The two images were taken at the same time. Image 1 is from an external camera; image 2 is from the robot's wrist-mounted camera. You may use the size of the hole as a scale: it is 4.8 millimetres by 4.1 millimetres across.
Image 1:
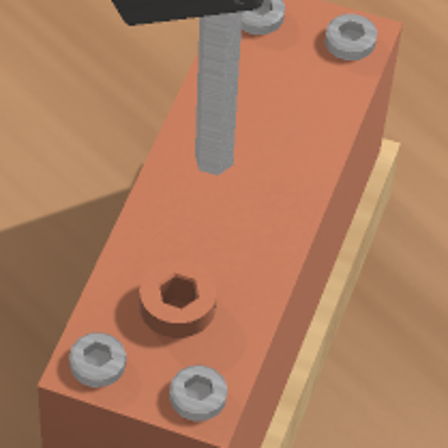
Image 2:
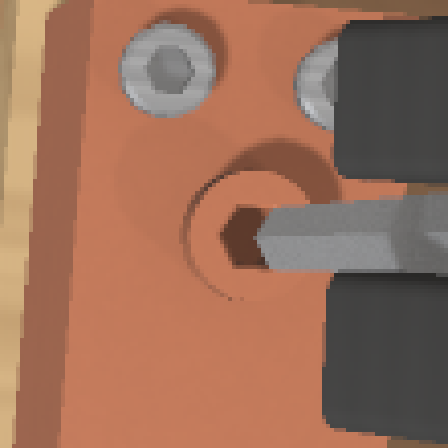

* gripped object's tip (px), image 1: [213, 161]
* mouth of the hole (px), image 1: [178, 291]
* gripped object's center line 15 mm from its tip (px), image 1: [218, 71]
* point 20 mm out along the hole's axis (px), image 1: [182, 188]
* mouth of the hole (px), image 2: [254, 235]
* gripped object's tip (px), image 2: [288, 239]
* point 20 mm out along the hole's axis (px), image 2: [319, 240]
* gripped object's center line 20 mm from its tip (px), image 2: [372, 237]
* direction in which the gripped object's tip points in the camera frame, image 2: [-0.17, 0.03, 0.98]
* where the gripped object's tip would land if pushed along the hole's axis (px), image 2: [206, 232]
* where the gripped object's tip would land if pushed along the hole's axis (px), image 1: [205, 299]
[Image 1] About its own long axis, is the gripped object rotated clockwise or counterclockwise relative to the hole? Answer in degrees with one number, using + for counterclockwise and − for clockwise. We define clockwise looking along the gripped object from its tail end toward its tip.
2
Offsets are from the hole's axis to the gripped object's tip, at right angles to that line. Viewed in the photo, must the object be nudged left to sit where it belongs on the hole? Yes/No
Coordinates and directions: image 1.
Yes
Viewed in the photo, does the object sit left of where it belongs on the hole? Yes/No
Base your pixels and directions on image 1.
No
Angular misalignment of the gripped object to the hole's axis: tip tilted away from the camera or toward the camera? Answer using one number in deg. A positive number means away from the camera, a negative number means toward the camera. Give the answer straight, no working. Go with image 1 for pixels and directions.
1
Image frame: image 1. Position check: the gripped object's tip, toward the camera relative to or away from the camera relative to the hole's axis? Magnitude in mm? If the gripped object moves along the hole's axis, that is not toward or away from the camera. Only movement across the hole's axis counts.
1.0 mm toward
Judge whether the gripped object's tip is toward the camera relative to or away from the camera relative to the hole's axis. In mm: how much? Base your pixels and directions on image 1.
1.0 mm toward
